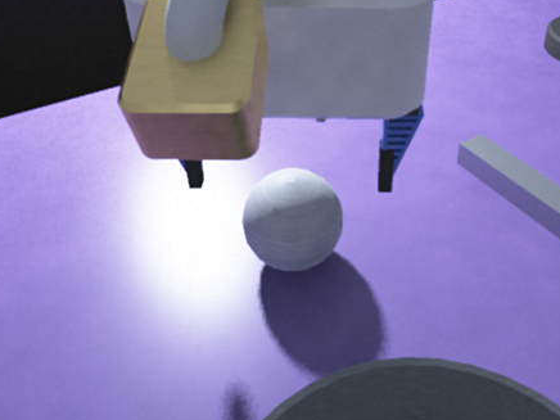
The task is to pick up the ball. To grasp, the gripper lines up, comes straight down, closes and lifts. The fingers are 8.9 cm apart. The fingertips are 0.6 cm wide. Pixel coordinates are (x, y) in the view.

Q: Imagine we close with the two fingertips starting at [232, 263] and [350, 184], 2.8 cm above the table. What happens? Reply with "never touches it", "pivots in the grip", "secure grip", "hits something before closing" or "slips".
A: secure grip
